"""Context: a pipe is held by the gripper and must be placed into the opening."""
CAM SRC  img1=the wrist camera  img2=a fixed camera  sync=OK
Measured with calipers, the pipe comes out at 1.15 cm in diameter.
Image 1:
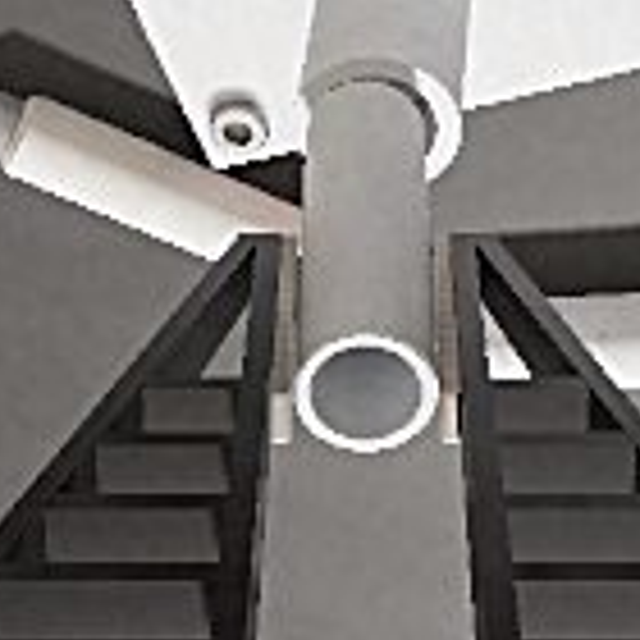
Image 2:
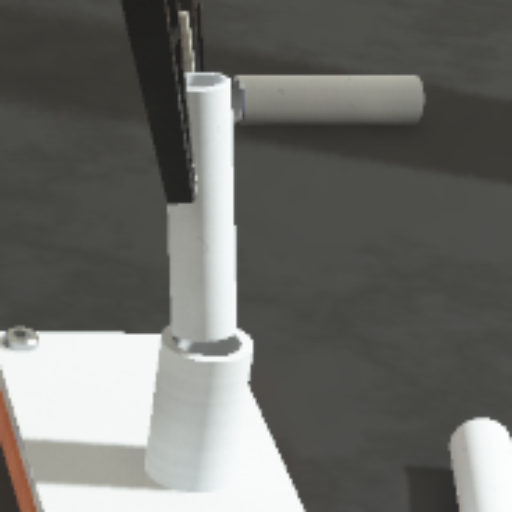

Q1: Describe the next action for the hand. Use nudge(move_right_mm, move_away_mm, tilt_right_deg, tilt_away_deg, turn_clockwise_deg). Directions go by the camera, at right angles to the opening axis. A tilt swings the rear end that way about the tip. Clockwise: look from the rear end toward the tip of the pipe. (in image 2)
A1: nudge(0.8, 0.8, 9, -6, 0)
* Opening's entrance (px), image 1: [376, 126]
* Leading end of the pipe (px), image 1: [365, 134]
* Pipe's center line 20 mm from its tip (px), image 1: [365, 236]
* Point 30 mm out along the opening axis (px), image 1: [347, 328]
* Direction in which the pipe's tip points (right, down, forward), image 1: [0.00, -0.50, 0.87]
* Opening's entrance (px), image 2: [207, 340]
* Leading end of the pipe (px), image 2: [204, 330]
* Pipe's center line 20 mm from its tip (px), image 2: [201, 222]
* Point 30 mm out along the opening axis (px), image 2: [228, 185]
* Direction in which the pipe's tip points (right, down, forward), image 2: [0.06, 0.91, 0.41]
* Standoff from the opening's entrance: 2 mm
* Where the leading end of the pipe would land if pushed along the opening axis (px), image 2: [202, 342]
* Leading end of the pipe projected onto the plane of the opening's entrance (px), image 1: [367, 120]
